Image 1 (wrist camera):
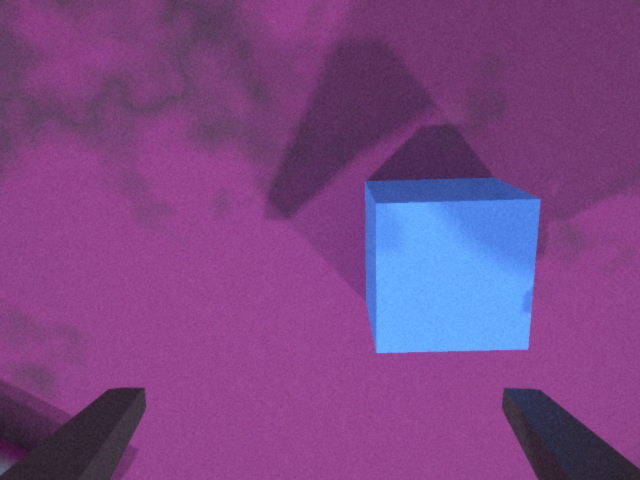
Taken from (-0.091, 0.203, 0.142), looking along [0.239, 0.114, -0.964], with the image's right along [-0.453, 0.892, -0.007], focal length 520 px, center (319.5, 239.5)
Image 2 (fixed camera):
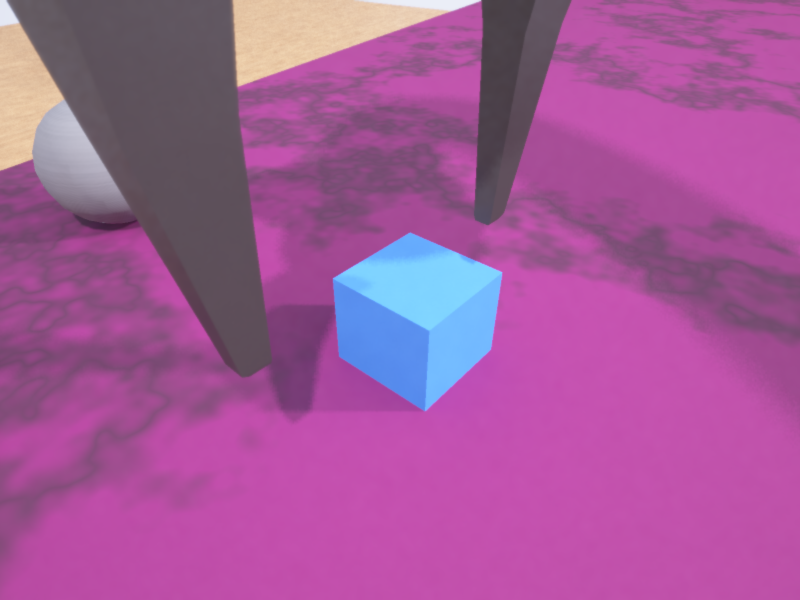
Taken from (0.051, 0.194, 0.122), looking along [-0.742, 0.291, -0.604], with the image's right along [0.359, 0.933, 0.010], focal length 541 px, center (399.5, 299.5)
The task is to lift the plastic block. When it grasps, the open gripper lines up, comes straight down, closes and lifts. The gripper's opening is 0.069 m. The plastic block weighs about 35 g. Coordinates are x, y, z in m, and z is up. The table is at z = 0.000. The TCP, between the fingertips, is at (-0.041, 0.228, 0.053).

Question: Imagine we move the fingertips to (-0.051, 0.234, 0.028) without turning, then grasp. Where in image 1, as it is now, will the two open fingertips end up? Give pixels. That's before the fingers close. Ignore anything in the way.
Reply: (217, 317) and (509, 318)

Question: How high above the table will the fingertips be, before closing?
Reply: 0.028 m

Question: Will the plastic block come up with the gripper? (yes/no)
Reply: no
